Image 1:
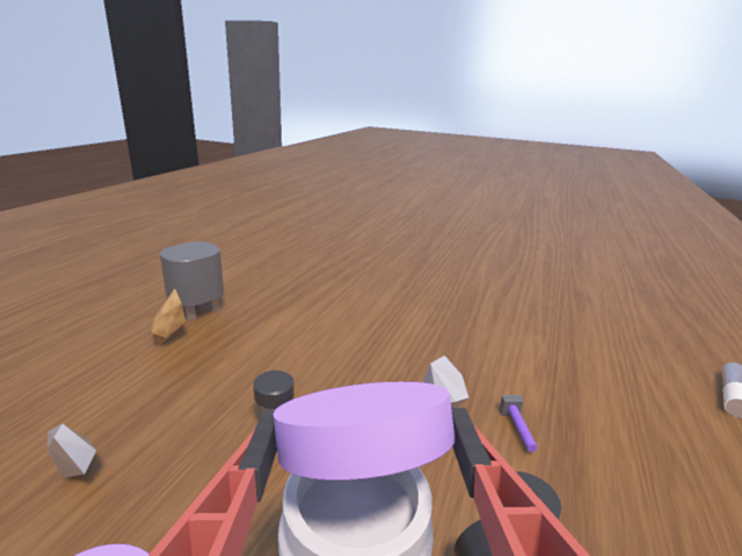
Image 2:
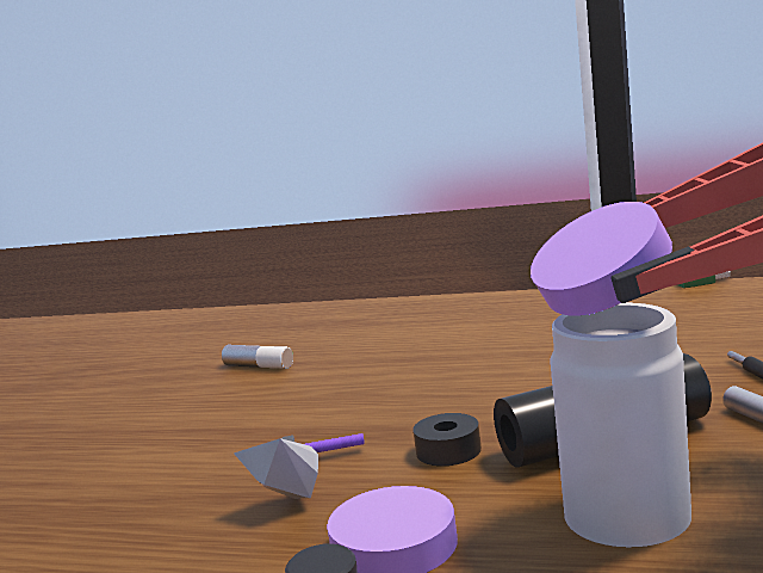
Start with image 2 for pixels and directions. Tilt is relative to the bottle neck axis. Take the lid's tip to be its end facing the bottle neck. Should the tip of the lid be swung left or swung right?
It should be swung left.

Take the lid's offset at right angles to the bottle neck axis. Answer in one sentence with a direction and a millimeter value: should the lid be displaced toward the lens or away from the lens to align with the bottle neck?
It should be displaced 2 mm toward the lens.

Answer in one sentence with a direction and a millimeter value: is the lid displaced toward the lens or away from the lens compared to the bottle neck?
It is displaced 2 mm away from the lens.

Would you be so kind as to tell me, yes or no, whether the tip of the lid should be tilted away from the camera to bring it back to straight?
No

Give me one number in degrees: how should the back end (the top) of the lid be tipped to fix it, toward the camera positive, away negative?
-18°

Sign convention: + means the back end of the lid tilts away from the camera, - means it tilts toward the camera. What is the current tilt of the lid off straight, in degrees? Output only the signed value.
-18
